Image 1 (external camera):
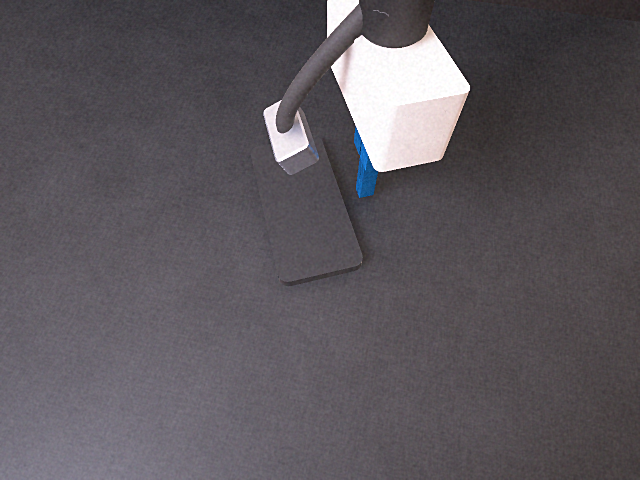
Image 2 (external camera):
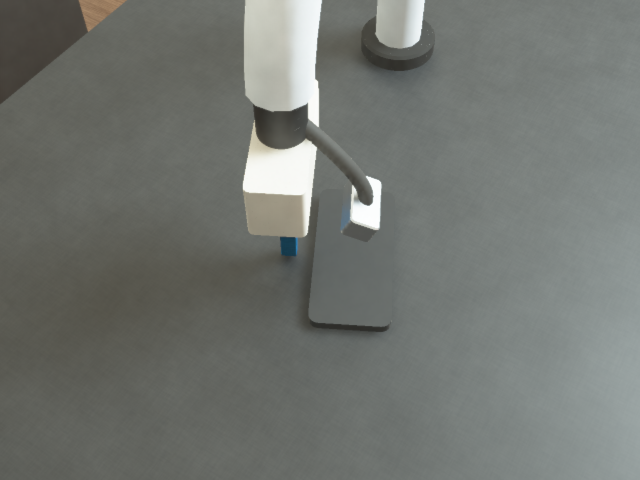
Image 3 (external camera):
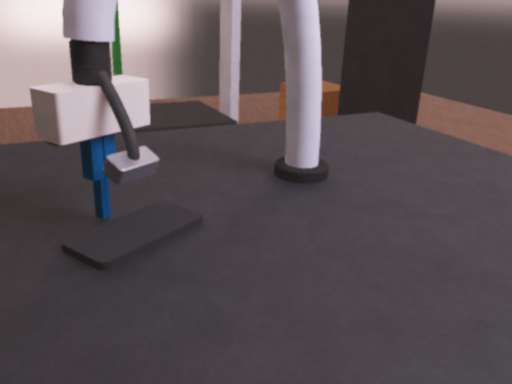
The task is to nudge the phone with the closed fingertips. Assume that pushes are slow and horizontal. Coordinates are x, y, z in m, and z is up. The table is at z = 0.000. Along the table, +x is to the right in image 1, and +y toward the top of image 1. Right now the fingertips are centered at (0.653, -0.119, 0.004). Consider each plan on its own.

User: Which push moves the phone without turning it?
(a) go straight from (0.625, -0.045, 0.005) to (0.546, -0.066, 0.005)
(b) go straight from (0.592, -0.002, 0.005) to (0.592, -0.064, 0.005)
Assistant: (b)
